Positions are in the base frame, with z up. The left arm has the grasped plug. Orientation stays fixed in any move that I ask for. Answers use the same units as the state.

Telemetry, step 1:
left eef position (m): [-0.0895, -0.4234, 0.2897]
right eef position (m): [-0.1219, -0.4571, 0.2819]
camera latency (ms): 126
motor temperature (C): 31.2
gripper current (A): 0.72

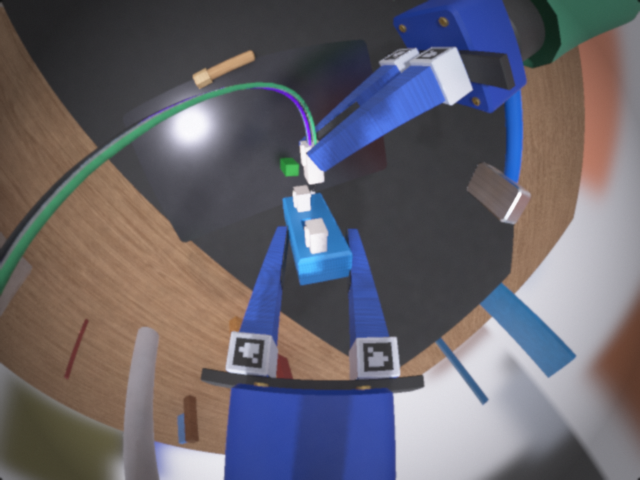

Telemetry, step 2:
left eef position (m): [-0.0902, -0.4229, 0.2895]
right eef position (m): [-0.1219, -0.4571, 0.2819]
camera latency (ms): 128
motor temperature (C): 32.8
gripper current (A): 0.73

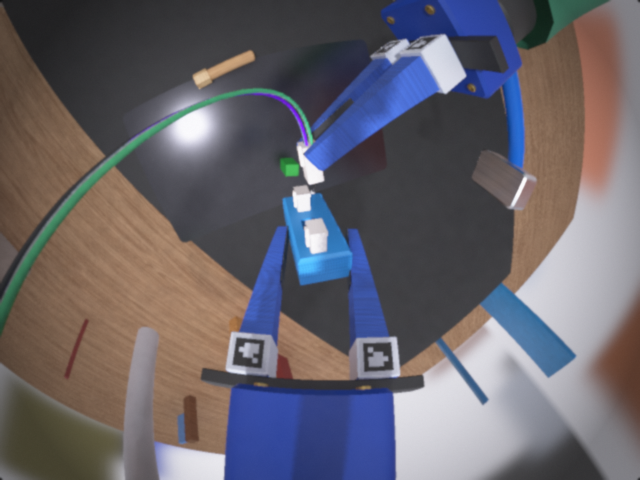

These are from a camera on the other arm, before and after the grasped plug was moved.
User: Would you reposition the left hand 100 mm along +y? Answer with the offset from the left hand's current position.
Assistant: [0.0000, 0.1000, 0.0000]
